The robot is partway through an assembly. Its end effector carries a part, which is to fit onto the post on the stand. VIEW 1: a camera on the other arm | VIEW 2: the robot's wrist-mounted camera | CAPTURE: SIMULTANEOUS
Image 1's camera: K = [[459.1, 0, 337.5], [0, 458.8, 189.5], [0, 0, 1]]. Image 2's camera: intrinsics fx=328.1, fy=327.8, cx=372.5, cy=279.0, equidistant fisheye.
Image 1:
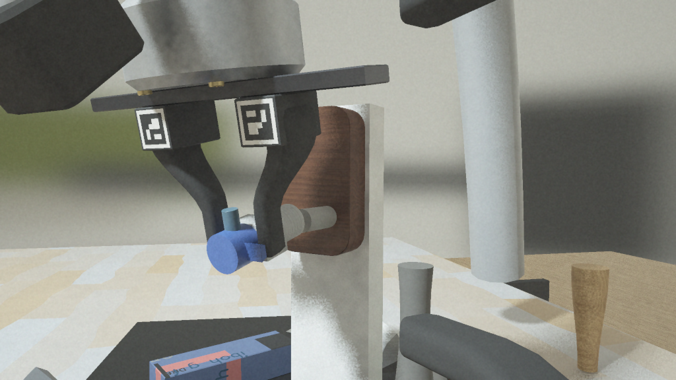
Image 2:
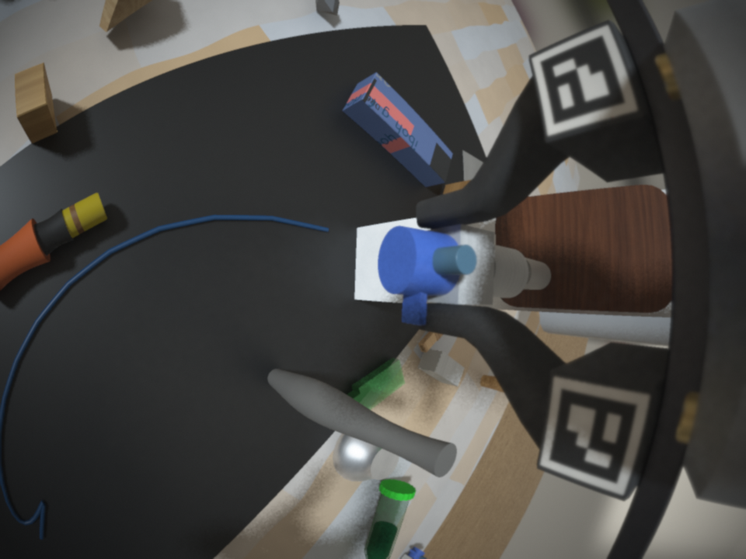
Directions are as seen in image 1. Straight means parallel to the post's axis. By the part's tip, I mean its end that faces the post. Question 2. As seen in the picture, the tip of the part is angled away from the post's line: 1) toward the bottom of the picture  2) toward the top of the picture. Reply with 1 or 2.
2
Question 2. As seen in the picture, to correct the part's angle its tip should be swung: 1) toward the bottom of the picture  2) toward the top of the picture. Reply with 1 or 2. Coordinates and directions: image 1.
1
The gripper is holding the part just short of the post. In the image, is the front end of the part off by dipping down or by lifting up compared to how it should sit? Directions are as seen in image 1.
up
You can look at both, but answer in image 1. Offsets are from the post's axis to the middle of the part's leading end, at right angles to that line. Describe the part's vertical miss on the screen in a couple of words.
Too far up
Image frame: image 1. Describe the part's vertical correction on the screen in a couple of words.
Move it down
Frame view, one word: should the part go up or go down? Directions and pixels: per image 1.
down
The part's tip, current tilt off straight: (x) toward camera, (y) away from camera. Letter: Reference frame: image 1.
x
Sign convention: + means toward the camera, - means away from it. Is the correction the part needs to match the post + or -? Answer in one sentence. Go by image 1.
The correction is -.
